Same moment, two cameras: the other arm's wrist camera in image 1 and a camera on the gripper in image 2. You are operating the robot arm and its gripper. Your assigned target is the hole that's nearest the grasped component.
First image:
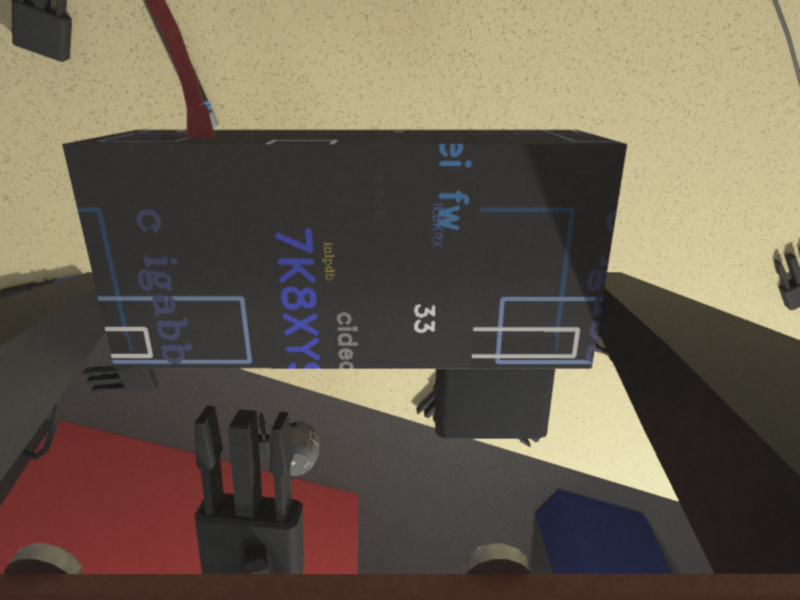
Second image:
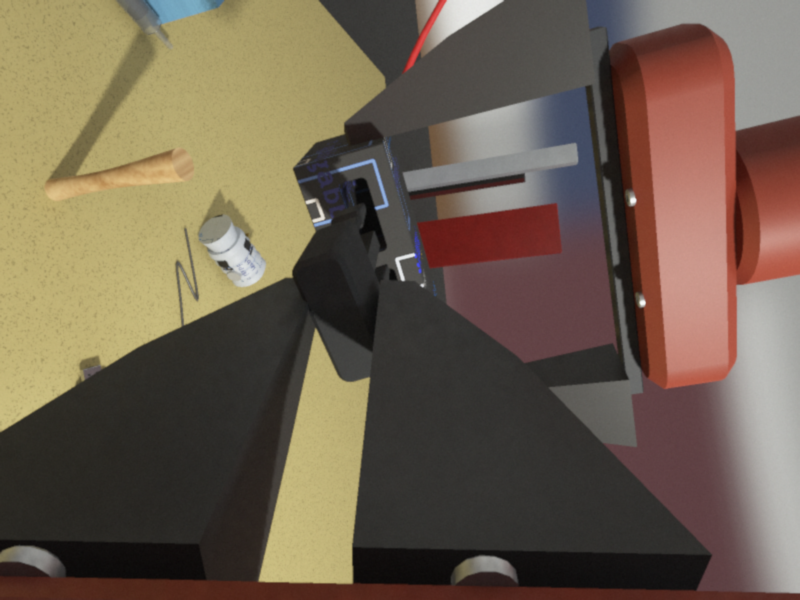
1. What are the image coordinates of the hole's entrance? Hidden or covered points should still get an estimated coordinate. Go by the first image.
(229, 342)
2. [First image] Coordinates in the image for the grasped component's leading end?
(242, 417)
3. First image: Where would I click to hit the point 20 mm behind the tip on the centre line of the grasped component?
(247, 482)
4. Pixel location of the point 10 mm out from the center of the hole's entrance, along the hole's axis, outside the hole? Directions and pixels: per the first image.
(234, 380)
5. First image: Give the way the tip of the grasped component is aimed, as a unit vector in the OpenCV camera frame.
[0.05, -0.92, -0.38]
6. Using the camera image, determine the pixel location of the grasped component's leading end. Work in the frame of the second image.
(364, 241)
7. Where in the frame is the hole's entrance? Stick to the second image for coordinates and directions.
(363, 217)
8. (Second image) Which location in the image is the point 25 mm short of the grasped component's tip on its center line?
(355, 273)
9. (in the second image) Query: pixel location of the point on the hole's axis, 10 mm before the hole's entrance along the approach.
(361, 228)
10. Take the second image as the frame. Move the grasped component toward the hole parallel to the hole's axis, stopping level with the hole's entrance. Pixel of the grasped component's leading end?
(368, 220)
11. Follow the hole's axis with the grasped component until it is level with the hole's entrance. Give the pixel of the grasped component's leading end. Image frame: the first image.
(232, 345)
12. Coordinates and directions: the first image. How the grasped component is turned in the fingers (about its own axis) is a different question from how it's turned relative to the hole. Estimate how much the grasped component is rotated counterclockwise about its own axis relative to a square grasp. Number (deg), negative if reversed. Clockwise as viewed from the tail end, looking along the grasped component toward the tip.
21
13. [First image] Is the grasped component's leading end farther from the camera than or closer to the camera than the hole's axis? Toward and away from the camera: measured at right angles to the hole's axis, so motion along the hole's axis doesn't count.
Closer
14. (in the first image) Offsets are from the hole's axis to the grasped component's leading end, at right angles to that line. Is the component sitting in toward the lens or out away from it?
in
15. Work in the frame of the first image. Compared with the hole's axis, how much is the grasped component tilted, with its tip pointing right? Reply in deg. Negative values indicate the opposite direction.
3
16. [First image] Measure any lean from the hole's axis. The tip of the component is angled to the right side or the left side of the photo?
It is angled to the right side.
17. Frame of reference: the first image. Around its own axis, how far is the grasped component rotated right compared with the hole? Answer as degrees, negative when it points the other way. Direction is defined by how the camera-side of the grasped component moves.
-4
